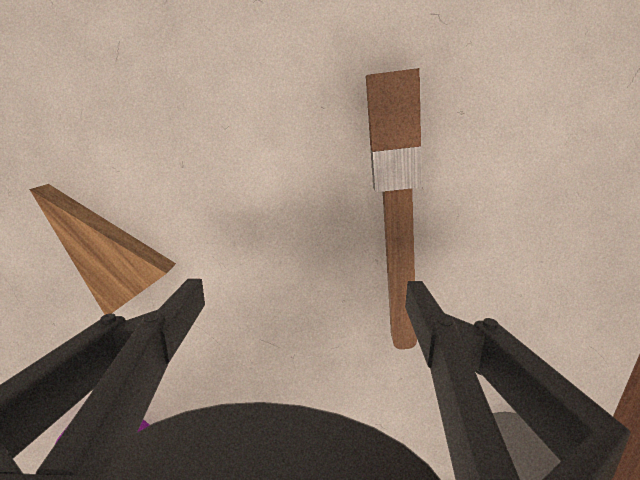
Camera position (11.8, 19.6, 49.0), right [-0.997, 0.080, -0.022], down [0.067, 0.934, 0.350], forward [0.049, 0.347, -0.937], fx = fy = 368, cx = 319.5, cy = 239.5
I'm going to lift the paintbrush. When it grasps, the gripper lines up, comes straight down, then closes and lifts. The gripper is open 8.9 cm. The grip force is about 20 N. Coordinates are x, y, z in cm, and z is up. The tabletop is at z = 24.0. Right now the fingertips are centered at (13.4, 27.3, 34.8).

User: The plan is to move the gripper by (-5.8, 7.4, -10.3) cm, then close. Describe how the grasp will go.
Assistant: It's held firmly, and lifts cleanly.

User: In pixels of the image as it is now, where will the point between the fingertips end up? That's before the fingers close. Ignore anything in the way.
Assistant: (397, 309)
